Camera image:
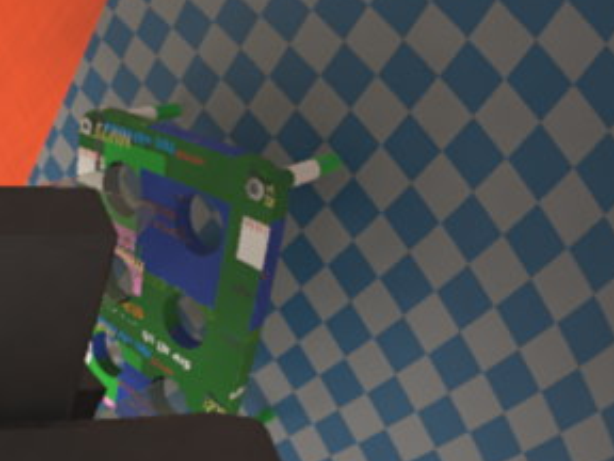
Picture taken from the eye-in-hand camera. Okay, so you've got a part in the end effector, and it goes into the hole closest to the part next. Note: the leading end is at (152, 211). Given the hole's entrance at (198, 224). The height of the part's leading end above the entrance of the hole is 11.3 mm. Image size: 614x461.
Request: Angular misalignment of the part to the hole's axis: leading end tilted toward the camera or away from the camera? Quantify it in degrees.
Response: toward, 3.2°
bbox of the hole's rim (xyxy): [174, 192, 223, 256]
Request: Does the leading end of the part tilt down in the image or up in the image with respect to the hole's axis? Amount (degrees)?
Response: down, 3.5°
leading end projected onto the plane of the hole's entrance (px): (181, 202)
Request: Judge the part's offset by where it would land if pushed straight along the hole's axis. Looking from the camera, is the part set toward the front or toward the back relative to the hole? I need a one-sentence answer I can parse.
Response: It is set toward the back.
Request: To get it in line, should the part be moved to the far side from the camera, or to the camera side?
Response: To the camera side, 3.4 mm.
